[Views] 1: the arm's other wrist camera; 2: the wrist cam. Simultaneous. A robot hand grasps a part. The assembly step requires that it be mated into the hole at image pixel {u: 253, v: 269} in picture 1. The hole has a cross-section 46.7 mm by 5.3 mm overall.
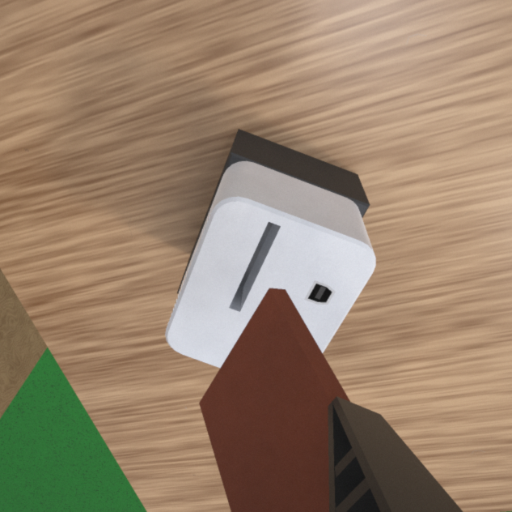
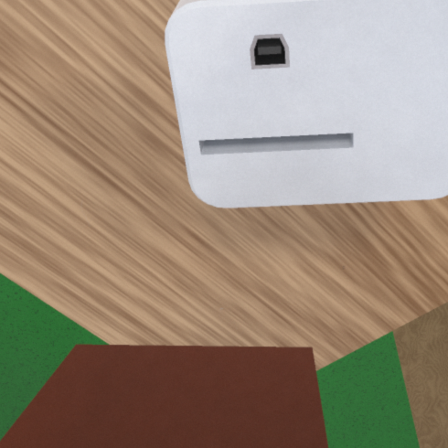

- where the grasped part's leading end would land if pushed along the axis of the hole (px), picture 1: (253,232)
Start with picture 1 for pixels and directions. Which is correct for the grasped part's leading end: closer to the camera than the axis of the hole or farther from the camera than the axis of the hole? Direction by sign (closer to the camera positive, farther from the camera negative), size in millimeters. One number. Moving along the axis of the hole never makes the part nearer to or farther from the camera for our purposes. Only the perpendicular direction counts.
17.6
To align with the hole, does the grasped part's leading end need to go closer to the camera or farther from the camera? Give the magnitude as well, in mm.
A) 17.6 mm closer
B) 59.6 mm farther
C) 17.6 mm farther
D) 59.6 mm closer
C
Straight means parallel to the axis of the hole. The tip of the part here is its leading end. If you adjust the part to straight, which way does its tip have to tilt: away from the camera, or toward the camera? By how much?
Away from the camera, 10.1 degrees
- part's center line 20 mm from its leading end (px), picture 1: (267,419)
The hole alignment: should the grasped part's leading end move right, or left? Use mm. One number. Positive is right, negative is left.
1.8
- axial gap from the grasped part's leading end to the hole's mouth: 65.5 mm
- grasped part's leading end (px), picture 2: (194,357)
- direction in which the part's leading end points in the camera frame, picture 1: [-0.31, -0.57, 0.76]
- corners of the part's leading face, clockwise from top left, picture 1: (268,287), (285,288), (213,401), (198,402)
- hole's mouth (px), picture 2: (276,144)
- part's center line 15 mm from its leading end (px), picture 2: (180,404)
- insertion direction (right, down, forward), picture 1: [0.12, -0.42, 0.90]
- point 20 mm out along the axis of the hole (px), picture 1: (250,298)
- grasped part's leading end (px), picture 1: (238,349)
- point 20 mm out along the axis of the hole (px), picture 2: (276,184)
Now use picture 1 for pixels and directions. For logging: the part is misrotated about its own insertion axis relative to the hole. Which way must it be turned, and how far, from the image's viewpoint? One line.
counterclockwise 4.0 degrees
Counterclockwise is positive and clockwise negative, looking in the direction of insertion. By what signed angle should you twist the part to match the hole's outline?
+4.0°
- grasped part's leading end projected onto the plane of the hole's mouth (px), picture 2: (224,163)
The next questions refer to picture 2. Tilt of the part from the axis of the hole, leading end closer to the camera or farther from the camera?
farther
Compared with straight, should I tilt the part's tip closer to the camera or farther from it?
Closer to the camera.
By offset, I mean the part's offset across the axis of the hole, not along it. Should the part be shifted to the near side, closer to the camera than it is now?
Yes
